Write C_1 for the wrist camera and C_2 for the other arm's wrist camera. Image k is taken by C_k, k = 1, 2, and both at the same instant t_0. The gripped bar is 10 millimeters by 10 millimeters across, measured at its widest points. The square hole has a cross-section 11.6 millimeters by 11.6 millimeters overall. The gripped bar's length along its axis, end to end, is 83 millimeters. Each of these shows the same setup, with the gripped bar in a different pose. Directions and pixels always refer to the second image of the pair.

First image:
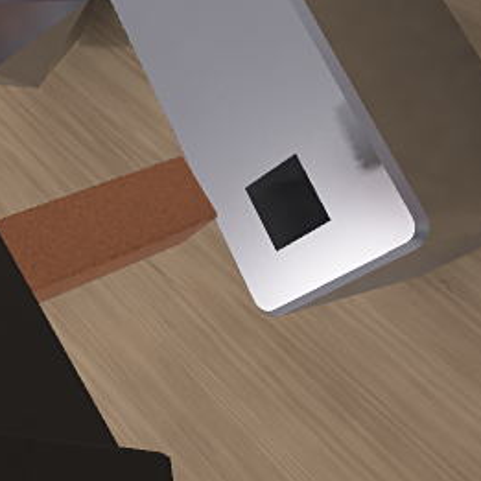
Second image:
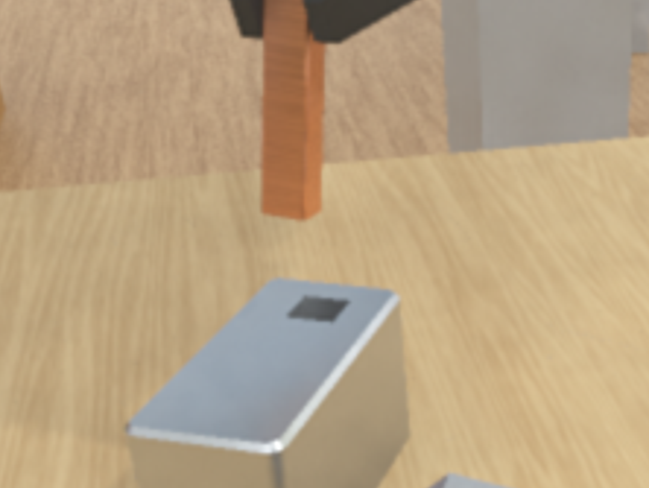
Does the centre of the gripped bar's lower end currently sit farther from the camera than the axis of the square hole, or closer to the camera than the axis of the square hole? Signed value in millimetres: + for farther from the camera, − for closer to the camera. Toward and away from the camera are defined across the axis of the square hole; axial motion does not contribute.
-1.1

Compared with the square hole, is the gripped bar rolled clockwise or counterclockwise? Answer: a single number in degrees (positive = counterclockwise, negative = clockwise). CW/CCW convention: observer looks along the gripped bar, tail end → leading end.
1

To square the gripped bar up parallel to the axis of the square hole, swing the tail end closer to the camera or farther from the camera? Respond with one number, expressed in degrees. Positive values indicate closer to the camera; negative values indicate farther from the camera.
5
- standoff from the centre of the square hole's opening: 24.2 mm

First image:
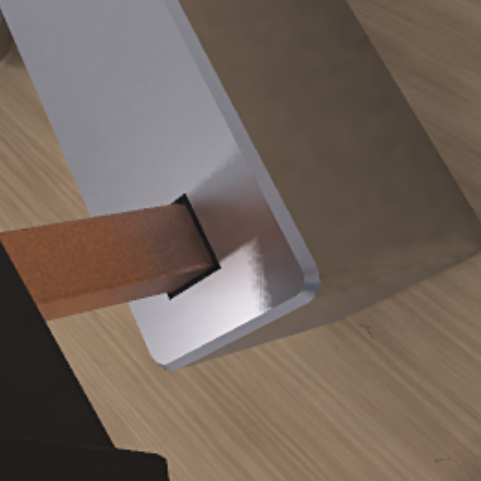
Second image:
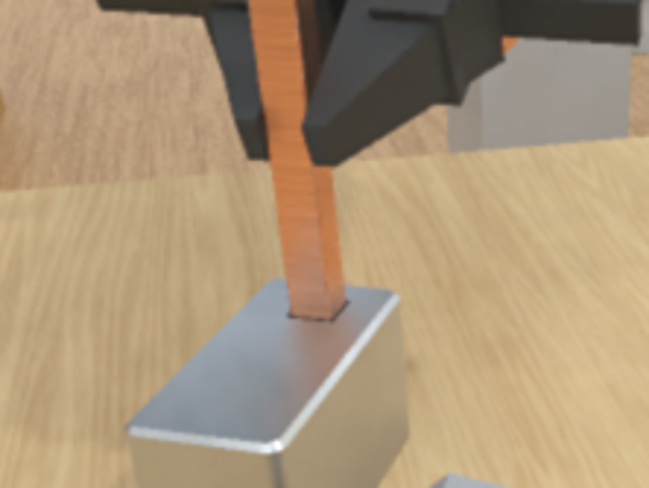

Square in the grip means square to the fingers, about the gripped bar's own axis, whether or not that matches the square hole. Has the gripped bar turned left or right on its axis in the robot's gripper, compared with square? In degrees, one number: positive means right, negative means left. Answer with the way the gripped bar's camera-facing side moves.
0

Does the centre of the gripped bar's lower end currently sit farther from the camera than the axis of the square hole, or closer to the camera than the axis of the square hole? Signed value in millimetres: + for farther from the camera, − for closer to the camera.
0.0

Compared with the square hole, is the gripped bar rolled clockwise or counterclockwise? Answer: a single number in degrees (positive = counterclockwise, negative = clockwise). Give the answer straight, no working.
0

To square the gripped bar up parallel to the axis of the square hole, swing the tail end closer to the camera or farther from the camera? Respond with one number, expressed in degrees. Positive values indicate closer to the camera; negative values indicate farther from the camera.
0
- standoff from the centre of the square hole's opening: 0.1 mm

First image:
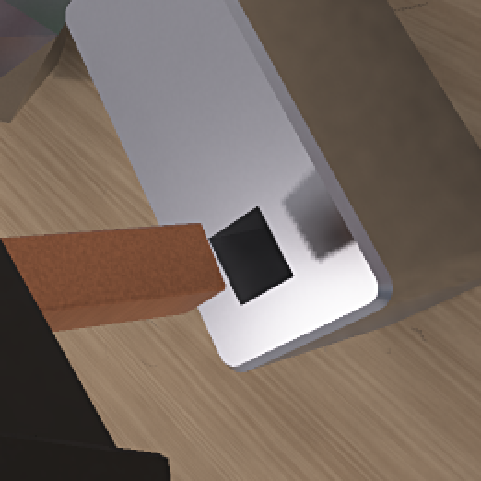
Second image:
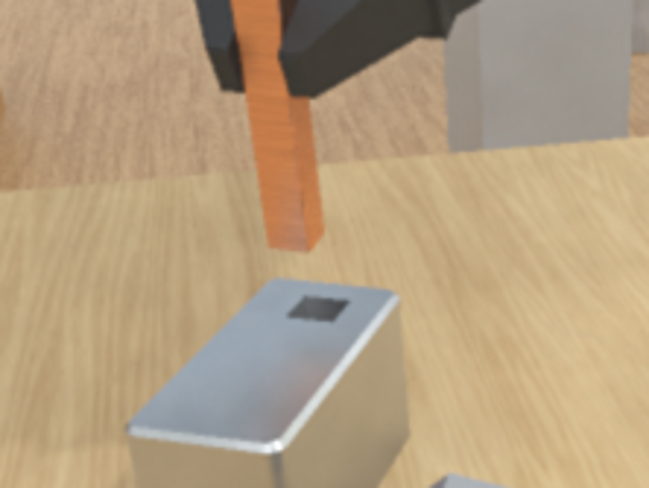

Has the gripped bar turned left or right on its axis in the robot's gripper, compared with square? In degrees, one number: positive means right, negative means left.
0

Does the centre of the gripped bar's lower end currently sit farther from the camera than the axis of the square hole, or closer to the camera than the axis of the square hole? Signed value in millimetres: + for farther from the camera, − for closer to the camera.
2.3

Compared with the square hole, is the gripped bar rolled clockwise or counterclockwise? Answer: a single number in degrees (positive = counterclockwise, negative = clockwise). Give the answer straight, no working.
0

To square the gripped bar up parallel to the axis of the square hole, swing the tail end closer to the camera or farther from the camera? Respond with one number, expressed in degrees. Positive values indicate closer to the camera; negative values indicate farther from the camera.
-6
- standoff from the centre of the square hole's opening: 16.2 mm
